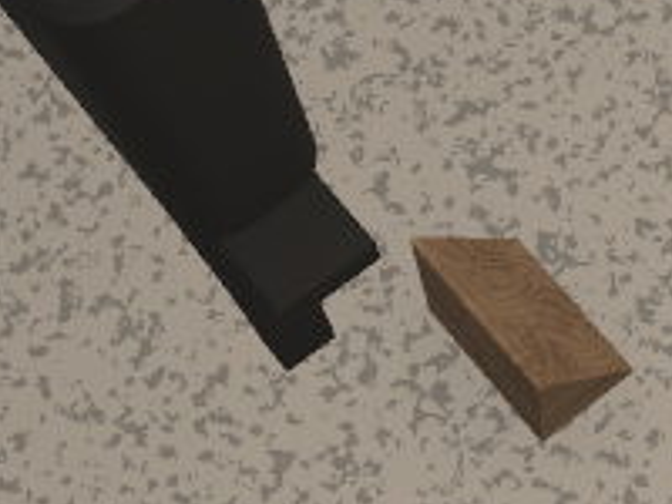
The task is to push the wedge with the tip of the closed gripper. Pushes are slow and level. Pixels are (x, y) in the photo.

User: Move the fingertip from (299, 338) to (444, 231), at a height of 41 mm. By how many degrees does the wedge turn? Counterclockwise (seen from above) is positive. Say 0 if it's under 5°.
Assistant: -25
